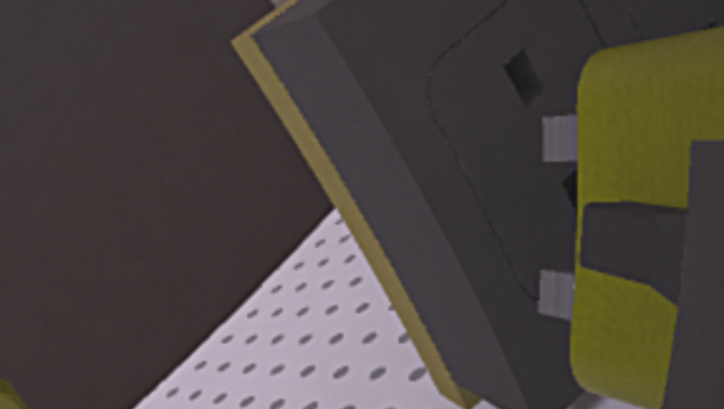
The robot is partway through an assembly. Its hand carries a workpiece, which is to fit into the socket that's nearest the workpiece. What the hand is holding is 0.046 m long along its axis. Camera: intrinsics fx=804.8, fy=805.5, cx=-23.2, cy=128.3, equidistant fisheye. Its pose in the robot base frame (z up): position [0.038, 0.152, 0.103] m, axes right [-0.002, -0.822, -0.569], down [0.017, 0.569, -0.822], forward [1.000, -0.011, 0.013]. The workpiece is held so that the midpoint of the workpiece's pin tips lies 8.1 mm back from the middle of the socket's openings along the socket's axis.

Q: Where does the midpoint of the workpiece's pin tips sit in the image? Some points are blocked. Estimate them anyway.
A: [550, 215]
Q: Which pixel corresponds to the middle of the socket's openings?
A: [555, 136]
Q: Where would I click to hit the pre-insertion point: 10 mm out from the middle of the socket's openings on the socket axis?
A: [593, 137]
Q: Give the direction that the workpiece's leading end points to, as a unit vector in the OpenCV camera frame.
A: [-0.05, 0.05, 1.00]
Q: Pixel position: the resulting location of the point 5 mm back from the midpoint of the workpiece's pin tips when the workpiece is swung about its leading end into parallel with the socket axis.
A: [570, 219]
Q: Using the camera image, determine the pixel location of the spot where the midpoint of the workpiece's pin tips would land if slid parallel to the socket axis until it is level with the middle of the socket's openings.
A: [519, 209]
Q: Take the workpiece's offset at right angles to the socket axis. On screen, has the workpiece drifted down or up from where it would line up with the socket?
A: Down
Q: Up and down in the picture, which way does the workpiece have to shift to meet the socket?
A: Up
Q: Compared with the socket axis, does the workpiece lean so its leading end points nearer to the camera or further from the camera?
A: Nearer
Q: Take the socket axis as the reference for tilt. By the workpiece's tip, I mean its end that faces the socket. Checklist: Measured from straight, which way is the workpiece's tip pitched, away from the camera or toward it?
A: The tip is pitched 5° toward the camera.
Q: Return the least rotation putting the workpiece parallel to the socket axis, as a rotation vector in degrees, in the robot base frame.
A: [0, 0, -7]
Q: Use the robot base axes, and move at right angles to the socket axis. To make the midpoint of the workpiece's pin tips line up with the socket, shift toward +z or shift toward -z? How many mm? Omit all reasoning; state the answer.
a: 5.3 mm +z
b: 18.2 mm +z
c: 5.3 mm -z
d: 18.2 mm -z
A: a
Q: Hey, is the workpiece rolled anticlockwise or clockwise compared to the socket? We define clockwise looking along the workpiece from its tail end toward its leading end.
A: Clockwise
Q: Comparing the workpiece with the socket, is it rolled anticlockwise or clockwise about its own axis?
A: Clockwise
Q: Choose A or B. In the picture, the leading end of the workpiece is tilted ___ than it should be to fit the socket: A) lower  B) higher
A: A
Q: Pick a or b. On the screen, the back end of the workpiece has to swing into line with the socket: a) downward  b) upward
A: a
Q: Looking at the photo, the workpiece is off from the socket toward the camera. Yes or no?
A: Yes
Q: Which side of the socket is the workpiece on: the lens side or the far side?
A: the lens side
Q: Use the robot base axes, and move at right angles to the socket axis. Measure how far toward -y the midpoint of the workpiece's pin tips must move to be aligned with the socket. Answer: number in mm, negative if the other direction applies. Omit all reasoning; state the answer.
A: +12.2
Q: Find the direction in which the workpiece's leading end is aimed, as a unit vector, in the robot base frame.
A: [1.00, 0.06, 0.00]
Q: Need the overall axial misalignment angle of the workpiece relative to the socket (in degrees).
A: 7 degrees
